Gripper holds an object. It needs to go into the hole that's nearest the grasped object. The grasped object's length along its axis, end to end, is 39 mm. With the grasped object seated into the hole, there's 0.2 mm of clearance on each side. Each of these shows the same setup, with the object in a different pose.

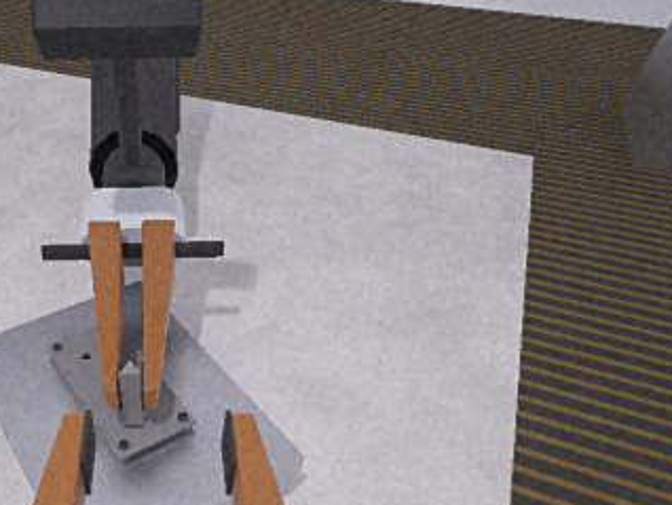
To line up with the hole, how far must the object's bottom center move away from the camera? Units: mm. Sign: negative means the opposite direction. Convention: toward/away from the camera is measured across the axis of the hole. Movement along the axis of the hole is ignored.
-0.1
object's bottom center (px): (133, 421)
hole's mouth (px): (133, 422)
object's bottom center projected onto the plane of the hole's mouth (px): (133, 422)
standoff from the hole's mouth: 0.5 mm

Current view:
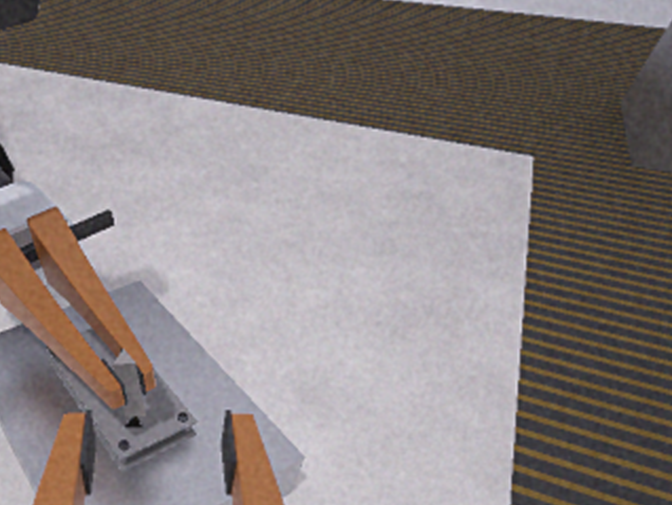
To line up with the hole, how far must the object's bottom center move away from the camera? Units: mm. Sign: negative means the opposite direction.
5.7
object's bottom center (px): (135, 412)
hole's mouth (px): (133, 422)
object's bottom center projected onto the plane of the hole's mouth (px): (137, 431)
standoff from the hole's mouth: 15.5 mm

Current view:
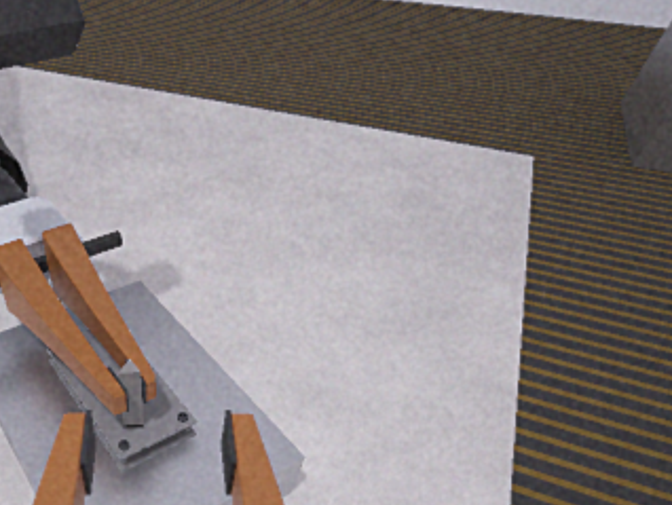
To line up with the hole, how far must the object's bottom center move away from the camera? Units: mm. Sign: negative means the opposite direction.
0.0
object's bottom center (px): (133, 420)
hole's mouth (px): (133, 422)
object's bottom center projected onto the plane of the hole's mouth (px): (133, 422)
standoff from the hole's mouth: 1.9 mm

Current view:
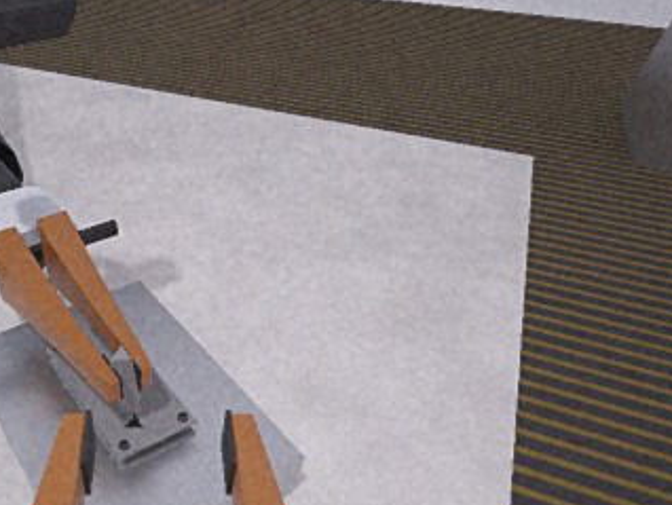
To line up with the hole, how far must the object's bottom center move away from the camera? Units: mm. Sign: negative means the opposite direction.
-3.6
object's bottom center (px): (131, 407)
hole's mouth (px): (133, 422)
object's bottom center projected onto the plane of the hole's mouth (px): (132, 417)
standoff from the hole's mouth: 7.9 mm

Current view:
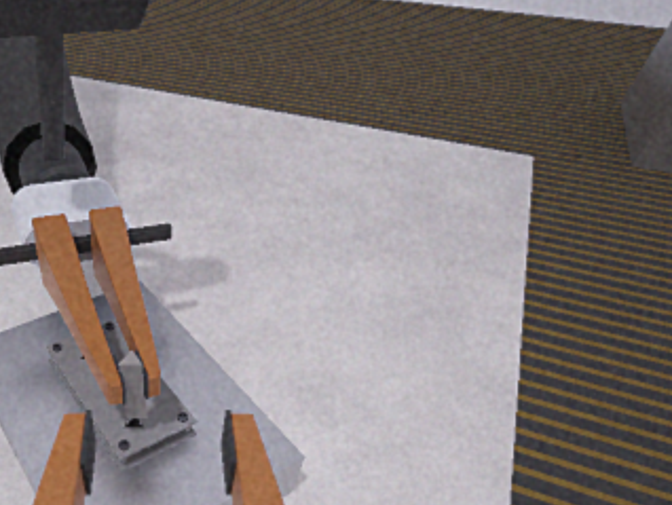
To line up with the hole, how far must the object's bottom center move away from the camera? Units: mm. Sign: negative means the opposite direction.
5.1
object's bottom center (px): (137, 414)
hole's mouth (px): (133, 422)
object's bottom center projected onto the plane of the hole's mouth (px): (138, 429)
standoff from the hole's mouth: 13.1 mm

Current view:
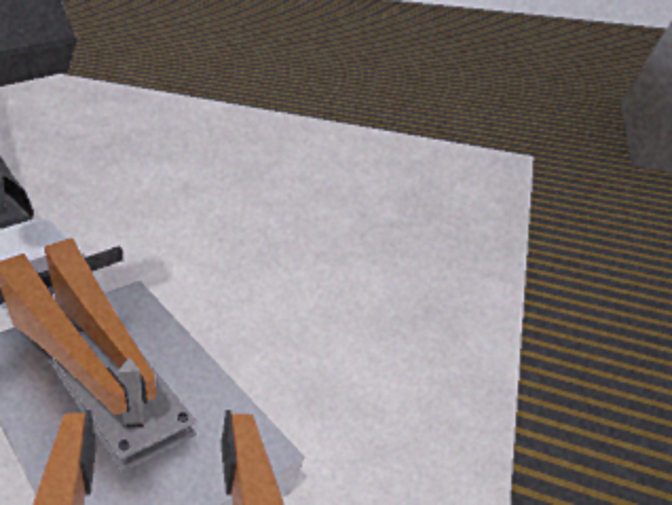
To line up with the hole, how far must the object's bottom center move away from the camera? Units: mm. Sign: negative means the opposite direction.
-0.1
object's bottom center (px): (133, 419)
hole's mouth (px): (133, 422)
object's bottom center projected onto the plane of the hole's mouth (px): (133, 422)
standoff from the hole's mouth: 2.7 mm

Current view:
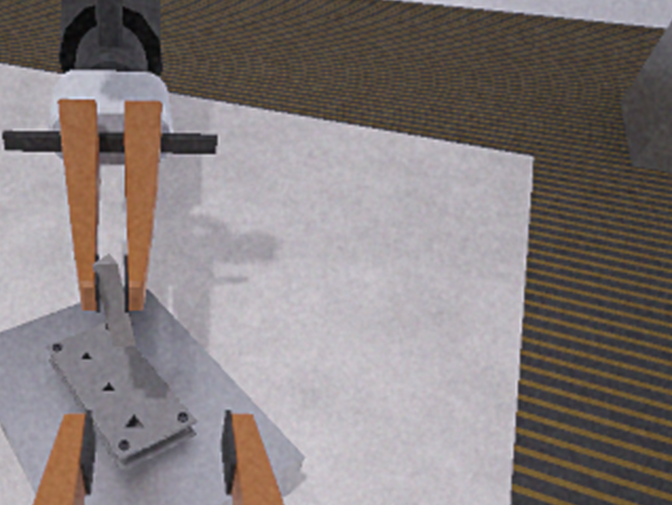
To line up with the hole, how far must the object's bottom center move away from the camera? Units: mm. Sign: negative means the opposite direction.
-1.8
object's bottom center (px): (125, 342)
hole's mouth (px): (133, 422)
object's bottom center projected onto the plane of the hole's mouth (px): (132, 420)
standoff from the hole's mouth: 55.2 mm

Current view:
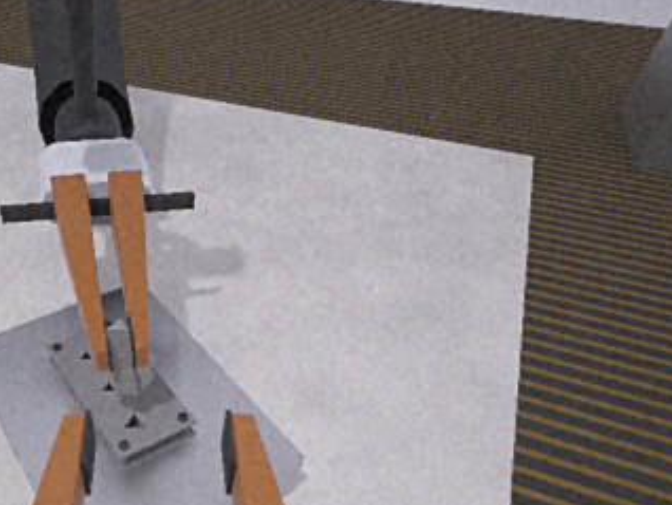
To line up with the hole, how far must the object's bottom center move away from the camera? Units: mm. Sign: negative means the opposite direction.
-2.8
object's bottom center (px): (128, 390)
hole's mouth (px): (133, 422)
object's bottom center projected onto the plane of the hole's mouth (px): (130, 418)
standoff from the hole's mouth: 22.2 mm
